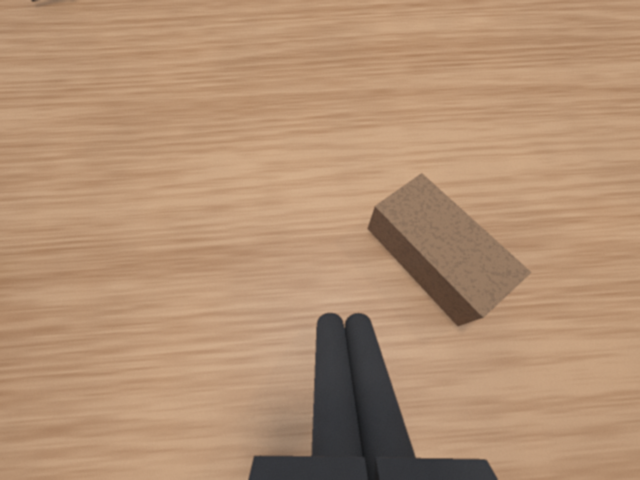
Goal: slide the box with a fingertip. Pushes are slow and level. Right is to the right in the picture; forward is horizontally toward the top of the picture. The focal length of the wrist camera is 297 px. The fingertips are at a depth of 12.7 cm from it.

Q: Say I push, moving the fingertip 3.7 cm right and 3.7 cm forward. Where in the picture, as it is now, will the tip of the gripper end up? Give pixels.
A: (419, 248)

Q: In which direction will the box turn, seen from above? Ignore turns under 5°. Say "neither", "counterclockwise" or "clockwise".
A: clockwise
